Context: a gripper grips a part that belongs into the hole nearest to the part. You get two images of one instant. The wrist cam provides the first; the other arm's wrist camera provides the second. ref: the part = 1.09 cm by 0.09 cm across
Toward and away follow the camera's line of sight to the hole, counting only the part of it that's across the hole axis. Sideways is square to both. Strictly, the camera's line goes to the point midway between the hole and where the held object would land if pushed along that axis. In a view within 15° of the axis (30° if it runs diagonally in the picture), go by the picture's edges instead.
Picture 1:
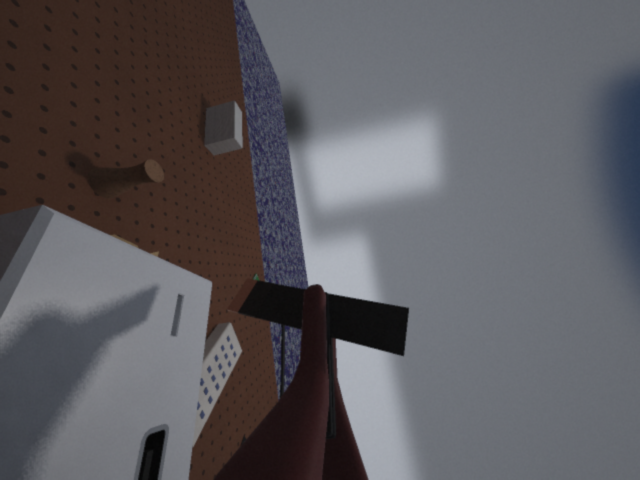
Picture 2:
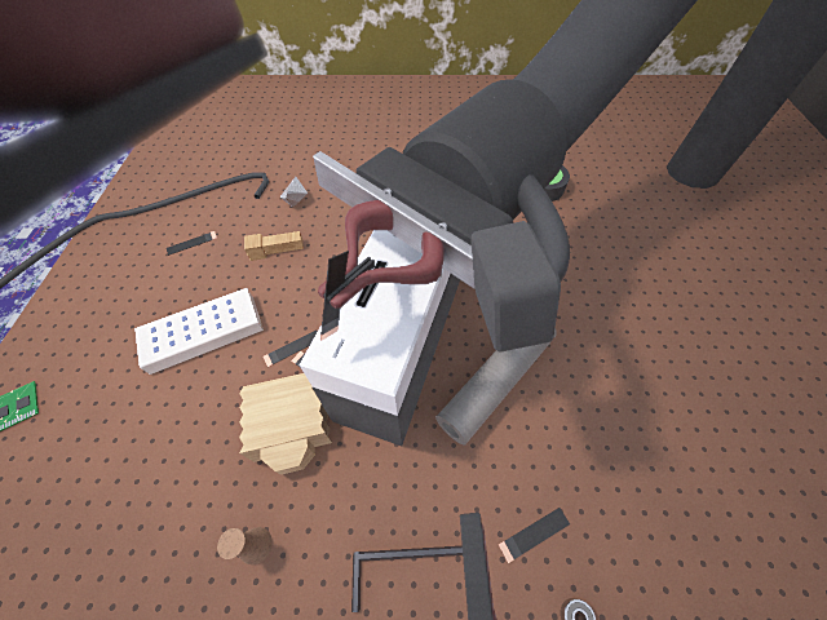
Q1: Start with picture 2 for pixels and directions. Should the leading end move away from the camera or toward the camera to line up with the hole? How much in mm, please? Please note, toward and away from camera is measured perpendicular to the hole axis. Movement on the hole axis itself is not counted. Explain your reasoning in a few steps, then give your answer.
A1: Picture 2: leading end at x=329, y=335, hole at x=338, y=348
Picture 1: leading end at x=238, y=293, hole at x=177, y=314
Let g be the gap along the axis, d the offset away from picture 2's camera, and s the offset to the right in picture 2
s ≈ -2.3 mm
In picture 2 it looks 7.4 mm out along the axis: 0.49 g + 0.87 d + 0.01 s = 7.4
In picture 1 it looks 15.3 mm out along the axis: 0.76 g + 0.31 d - 0.57 s = 15.3
Solving: g = 19.4 mm, d = -2.4 mm
Final answer: 2.4 mm away

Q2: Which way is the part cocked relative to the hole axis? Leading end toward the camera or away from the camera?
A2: Toward

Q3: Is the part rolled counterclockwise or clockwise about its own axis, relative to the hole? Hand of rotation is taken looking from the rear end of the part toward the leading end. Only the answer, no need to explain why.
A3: Clockwise

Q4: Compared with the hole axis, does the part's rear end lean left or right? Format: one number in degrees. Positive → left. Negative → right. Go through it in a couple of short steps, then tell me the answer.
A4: Leading end at x=329, y=335
30 mm back along its center line: x=334, y=287
If it were straight, that would be at x=315, y=300
The difference has a component of 23.2 px right
At about 2.39 px/mm, that's 23.2 / 2.39 = 9.7 mm
Its rear end leans asin(9.7 / 30) = 19° that way, so its leading end points left
Final answer: -19

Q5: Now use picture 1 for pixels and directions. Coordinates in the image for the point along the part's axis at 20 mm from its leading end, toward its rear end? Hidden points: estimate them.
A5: x=297, y=306

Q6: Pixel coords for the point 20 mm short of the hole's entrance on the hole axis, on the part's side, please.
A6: x=239, y=305

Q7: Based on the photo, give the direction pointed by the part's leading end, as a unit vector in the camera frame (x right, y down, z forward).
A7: [-0.91, -0.08, 0.40]

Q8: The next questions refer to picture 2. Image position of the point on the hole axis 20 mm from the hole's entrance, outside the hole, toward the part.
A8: x=331, y=329

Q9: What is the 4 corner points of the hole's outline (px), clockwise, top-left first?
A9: x=341, y=338, x=345, y=339, x=335, y=358, x=332, y=357

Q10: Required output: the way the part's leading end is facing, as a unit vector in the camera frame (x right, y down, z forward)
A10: [-0.22, 0.74, 0.63]

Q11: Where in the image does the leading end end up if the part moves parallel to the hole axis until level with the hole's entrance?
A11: x=336, y=353

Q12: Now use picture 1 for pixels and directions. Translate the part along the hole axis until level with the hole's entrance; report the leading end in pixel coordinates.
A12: x=179, y=303

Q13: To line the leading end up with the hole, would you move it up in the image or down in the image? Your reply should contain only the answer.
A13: Down

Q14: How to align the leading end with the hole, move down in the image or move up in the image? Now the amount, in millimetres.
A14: 3.3 mm down

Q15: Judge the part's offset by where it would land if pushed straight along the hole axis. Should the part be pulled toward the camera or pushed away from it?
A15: pulled
